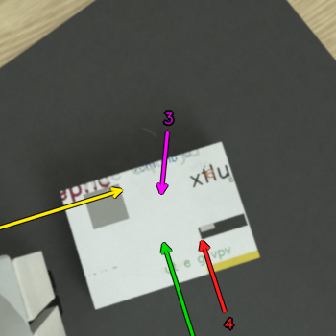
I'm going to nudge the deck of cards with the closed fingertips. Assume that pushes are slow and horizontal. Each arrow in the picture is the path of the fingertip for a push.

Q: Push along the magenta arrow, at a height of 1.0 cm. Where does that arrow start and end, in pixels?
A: From (167, 131) to (161, 192)

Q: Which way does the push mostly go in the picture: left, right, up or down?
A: down

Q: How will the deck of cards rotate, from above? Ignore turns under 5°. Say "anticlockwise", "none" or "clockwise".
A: none
